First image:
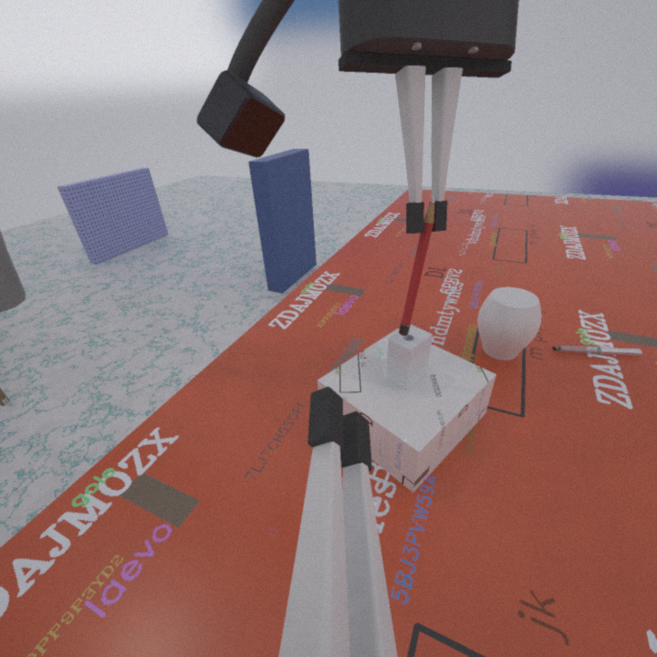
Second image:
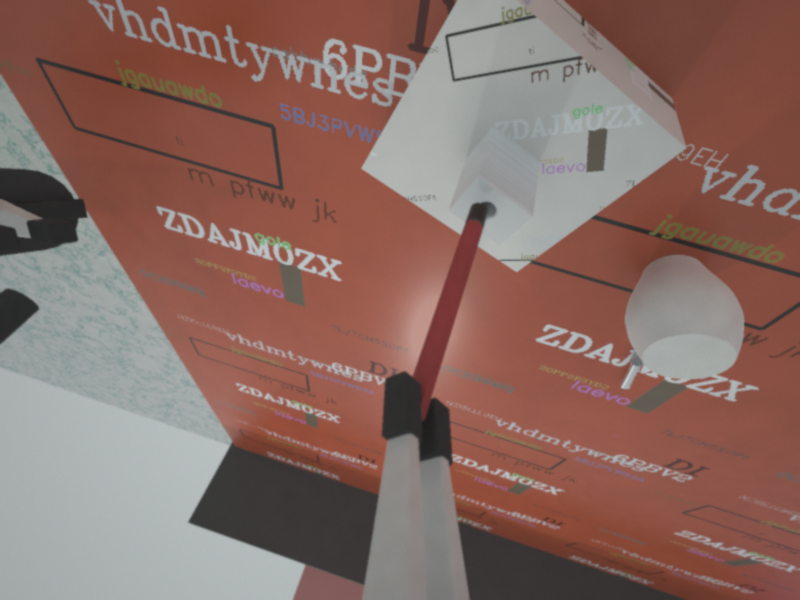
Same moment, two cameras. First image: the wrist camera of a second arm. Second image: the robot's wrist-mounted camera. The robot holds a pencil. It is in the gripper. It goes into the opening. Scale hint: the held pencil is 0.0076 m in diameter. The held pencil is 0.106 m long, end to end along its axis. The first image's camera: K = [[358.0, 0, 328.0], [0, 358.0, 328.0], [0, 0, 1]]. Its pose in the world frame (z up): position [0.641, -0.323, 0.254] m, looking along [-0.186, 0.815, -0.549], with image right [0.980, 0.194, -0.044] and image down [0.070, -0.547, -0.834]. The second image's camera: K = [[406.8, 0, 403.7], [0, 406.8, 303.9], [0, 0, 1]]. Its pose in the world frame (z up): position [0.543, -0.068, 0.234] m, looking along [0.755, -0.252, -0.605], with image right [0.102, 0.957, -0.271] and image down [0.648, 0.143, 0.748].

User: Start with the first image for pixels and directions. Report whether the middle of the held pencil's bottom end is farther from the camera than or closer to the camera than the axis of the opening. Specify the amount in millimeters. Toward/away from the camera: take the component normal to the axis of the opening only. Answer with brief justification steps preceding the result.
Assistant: The first image: leading end at [403, 333], opening at [408, 337]
The second image: leading end at [479, 208], opening at [486, 210]
Let g be the gap along the axis, d the offset away from the first image's camera, and s the offset to the right in the first image
s ≈ -4.2 mm
In the first image it looks 2.4 mm out along the axis: 0.82 g + 0.57 d = 2.4
In the second image it looks -2.8 mm across the axis (right is positive): 0.99 d + 0.11 s = -2.8
Solving: g = 4.6 mm, d = -2.4 mm
Answer: closer, 2.4 mm
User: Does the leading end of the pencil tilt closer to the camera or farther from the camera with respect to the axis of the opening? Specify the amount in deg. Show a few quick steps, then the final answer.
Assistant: Leading end at [403, 333]
50 mm back along its center line: [415, 277]
If it were straight, that would be at [408, 275]
The difference has a component of 1.7 px closer to the camera
At about 0.61 px/mm, that's 1.7 / 0.61 = 2.8 mm
Its tail end leans asin(2.8 / 50) = 3° that way, so its leading end points farther from the camera
Answer: farther, 3 degrees
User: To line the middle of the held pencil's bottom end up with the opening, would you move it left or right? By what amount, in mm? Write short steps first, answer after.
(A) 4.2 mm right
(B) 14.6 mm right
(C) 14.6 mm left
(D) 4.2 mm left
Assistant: Leading end at [403, 333], opening at [408, 337]
Gap along the axis ≈ 4.5 mm
Pushed straight in, it lands at [402, 338]
Its miss has a component of 5.5 px left
Scale that way ≈ 1.3 px/mm
Offset = 5.5 / 1.3 = 4.2 mm
Answer: A
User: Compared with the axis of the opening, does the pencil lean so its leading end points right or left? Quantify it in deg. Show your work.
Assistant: Leading end at [403, 333]
50 mm back along its center line: [415, 277]
If it were straight, that would be at [408, 275]
The difference has a component of 7.7 px right
At about 1.46 px/mm, that's 7.7 / 1.46 = 5.3 mm
Its tail end leans asin(5.3 / 50) = 6° that way, so its leading end points left
Answer: left, 6 degrees
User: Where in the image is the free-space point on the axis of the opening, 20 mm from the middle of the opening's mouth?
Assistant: [410, 315]
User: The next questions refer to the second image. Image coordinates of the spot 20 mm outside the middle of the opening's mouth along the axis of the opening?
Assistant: [478, 241]
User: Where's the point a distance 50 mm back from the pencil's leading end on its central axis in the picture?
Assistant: [447, 306]
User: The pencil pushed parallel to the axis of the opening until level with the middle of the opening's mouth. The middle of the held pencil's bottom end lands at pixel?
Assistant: [481, 201]
